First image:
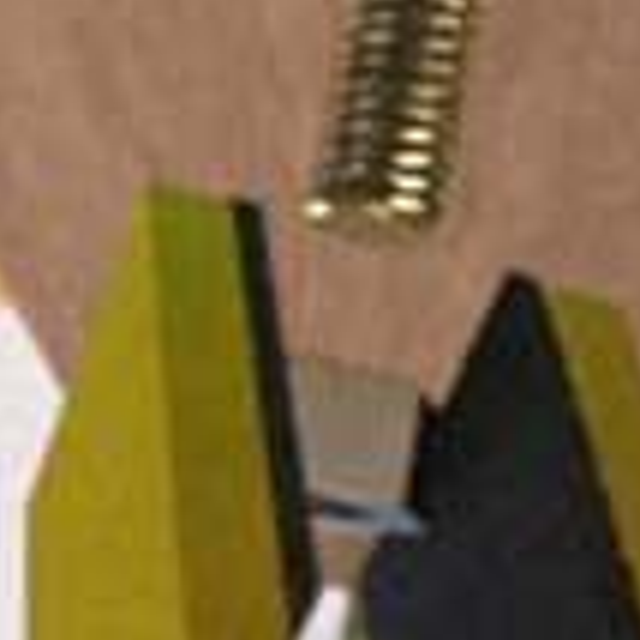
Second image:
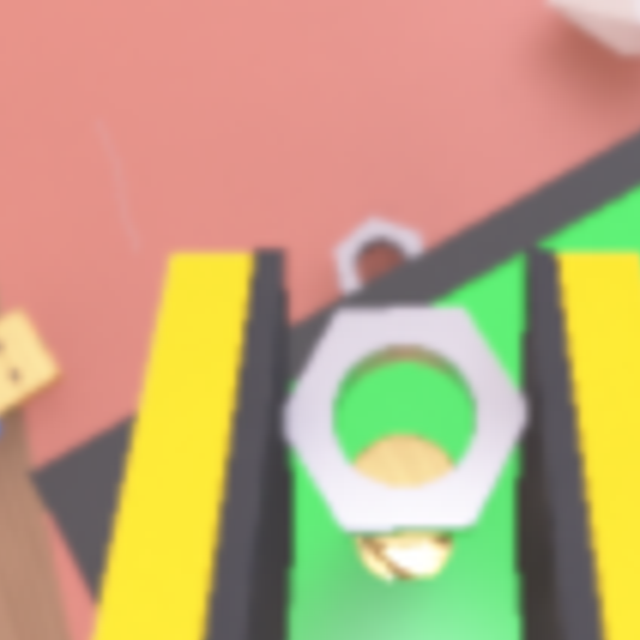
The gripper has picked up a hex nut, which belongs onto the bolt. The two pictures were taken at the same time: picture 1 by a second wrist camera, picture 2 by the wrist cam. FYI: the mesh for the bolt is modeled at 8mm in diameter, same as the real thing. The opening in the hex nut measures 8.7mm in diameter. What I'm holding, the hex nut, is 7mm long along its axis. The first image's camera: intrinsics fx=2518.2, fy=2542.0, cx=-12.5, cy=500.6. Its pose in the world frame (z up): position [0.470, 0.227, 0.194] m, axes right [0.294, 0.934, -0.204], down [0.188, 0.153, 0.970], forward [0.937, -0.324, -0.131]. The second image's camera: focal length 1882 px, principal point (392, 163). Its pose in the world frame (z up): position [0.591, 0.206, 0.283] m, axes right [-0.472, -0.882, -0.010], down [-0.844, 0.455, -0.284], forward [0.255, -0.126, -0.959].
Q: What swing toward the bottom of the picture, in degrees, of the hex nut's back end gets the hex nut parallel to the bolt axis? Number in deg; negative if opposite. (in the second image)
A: -1

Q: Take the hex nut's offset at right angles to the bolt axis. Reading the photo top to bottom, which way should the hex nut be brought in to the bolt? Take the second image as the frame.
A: Toward the bottom

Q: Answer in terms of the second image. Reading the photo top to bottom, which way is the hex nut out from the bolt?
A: Toward the top

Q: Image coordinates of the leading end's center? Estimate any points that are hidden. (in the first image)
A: (324, 385)

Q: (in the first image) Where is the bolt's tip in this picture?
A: (370, 229)

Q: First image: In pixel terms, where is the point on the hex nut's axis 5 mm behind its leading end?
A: (308, 472)

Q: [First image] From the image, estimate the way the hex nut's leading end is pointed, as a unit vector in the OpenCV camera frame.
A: [0.19, -0.97, 0.14]

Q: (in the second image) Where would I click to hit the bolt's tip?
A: (403, 492)

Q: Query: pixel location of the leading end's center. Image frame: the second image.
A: (405, 431)

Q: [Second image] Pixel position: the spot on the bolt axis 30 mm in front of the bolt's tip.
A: (401, 423)

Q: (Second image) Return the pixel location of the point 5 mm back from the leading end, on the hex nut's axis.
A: (404, 420)

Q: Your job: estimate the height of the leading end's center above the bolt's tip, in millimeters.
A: 8.6

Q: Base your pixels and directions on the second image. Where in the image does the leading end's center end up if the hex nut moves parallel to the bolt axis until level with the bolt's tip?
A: (406, 450)

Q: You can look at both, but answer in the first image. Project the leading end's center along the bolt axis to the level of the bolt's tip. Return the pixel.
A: (352, 238)

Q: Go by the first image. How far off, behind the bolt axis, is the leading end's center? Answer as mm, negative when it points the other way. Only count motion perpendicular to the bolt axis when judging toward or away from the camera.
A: 2.6

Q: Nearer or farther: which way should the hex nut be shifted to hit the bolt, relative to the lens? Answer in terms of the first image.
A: Nearer
